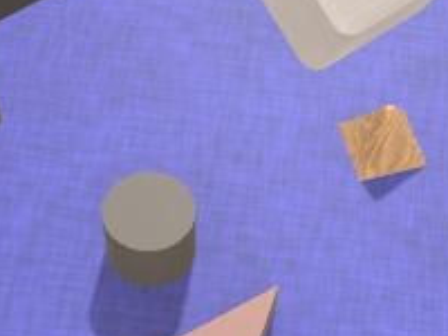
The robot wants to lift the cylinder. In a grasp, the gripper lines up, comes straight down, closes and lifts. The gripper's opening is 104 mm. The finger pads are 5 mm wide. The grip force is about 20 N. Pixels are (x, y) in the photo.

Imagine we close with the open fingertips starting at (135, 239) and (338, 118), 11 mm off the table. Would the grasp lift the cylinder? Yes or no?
No
